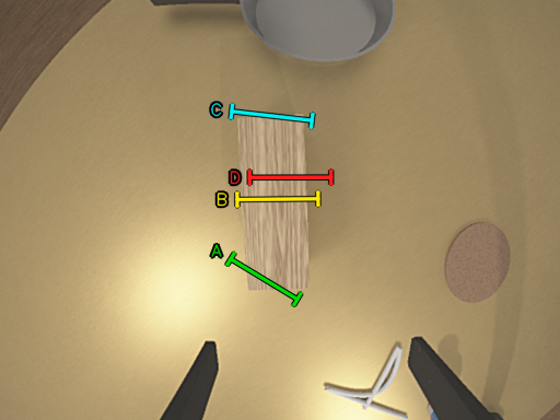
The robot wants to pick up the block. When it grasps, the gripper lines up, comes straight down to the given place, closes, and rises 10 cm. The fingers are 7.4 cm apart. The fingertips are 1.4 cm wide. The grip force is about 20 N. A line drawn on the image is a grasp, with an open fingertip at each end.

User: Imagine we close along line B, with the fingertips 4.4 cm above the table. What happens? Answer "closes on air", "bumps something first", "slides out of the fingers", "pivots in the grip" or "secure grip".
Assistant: secure grip
